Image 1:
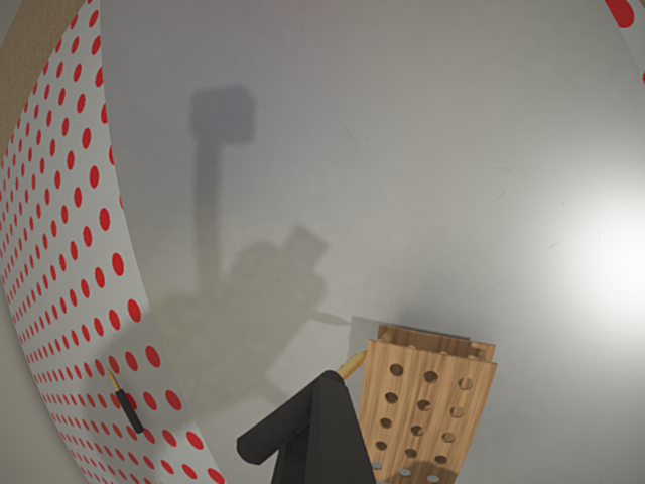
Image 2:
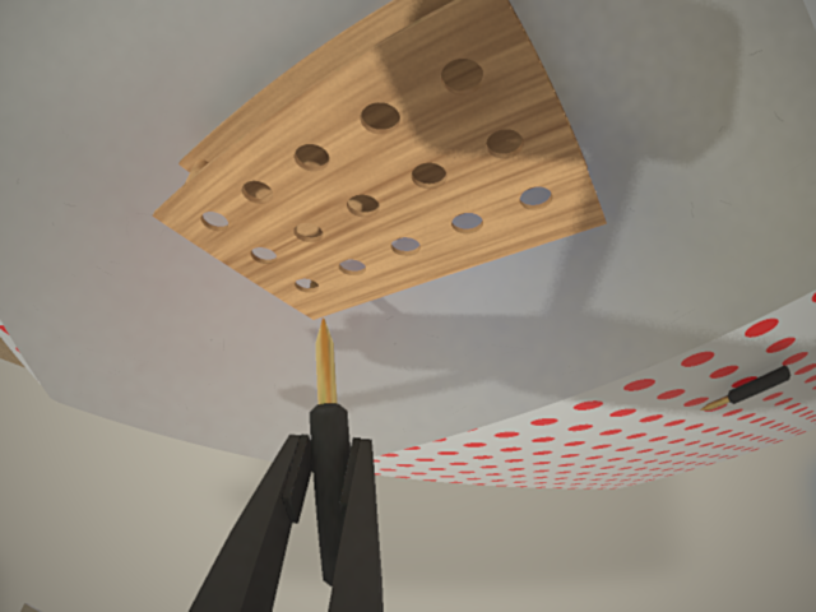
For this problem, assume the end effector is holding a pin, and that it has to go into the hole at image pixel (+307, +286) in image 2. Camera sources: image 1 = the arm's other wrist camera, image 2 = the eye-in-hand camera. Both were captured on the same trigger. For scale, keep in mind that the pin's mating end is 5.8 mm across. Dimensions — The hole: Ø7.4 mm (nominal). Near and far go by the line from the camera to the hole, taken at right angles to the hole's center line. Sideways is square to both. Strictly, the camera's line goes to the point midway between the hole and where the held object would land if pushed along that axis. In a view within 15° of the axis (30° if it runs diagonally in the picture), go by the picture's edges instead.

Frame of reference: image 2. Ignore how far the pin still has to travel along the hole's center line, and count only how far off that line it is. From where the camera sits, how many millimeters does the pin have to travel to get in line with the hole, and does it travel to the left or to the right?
6.5 mm, to the left
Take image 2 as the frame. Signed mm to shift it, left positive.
6.5 mm
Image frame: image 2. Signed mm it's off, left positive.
-6.5 mm
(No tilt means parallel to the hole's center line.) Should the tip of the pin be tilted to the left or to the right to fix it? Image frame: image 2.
The tip should be tilted to the right.
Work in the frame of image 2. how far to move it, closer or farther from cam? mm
closer, 15.9 mm
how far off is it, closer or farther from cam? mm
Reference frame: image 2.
farther, 15.9 mm
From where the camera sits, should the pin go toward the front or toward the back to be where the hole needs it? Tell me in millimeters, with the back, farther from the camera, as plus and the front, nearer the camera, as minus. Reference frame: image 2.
-15.9 mm
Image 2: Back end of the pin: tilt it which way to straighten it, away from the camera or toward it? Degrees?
Toward the camera, 4°
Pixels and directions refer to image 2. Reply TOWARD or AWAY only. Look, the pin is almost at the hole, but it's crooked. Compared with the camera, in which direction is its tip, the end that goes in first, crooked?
TOWARD
